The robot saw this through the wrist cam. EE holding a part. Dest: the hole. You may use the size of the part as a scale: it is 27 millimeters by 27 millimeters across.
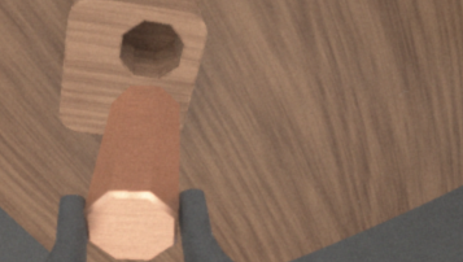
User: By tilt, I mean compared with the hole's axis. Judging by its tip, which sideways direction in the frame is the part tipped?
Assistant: Right

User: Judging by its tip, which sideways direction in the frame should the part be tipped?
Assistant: Left

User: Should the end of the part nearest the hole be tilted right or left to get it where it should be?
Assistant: left

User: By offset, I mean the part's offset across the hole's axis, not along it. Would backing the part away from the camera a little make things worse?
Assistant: Yes

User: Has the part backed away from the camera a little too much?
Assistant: Yes

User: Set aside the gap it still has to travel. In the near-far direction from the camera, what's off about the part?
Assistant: It's too far from the camera.

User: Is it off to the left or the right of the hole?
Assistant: left

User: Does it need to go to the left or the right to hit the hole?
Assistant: right

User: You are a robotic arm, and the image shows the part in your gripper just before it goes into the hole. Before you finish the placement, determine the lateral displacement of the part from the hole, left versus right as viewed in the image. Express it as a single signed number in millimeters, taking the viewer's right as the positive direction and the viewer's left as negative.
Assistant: -3.7 mm

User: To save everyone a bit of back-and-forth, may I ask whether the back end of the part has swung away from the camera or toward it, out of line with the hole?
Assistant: Toward

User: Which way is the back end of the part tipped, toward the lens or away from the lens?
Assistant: Toward the lens
